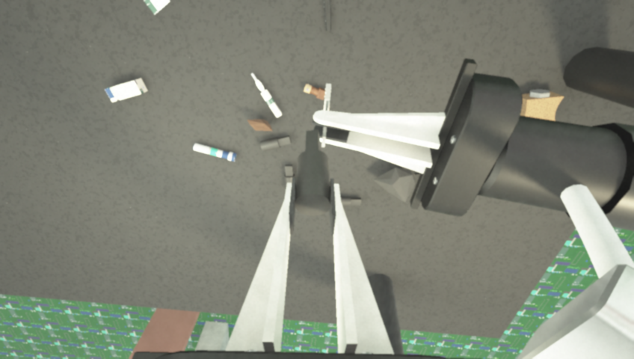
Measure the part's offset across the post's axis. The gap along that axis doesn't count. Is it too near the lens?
Yes
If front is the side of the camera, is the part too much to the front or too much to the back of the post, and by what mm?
Too much to the front, 4.5 mm.
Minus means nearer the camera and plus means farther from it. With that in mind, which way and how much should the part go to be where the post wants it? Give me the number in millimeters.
+4.5 mm
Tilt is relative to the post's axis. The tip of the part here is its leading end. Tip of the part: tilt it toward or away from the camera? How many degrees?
Away, 9.6°
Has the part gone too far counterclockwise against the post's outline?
Yes
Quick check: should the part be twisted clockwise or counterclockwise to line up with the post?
clockwise
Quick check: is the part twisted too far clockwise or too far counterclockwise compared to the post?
counterclockwise
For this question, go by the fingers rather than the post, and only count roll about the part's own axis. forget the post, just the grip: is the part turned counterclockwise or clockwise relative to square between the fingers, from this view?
counterclockwise
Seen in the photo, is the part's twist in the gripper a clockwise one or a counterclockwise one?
It's a counterclockwise twist.
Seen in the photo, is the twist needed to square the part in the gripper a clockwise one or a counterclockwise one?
It's a clockwise twist.
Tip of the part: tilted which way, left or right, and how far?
4.1° to the left
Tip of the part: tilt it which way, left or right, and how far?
4.1° to the right
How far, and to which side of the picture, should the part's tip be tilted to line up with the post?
4.1° to the right
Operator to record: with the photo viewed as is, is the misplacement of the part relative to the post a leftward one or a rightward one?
Leftward
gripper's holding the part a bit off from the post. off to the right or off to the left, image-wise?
to the left
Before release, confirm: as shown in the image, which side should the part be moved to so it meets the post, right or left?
Right
